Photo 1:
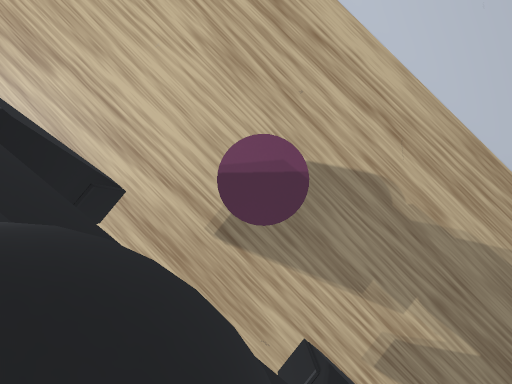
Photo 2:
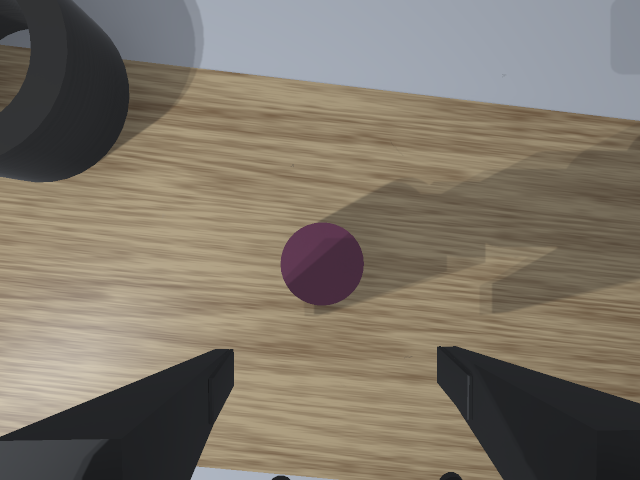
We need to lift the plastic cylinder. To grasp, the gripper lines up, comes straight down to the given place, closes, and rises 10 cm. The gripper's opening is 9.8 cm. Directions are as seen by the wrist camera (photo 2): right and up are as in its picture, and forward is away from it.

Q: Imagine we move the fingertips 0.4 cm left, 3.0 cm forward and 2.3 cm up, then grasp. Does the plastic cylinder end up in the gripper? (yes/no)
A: no
